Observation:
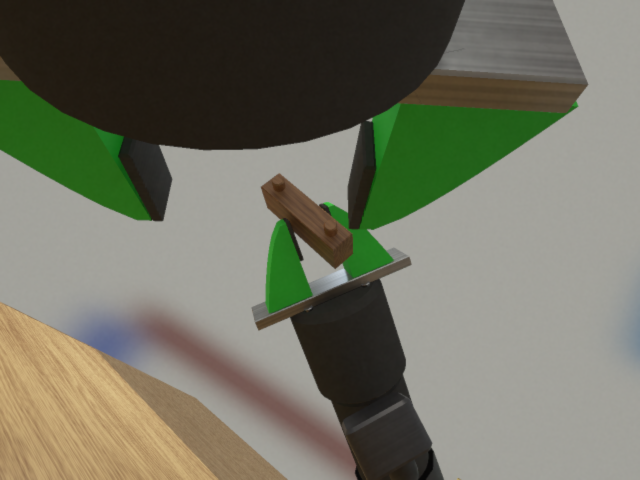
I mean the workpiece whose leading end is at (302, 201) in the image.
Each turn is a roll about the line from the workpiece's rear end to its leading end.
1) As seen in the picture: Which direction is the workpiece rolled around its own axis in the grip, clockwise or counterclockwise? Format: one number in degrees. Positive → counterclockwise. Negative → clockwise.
20

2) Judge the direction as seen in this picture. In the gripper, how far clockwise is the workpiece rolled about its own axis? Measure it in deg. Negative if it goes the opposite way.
-20

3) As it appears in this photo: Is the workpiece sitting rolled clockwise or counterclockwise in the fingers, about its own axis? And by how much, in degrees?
counterclockwise, 20°
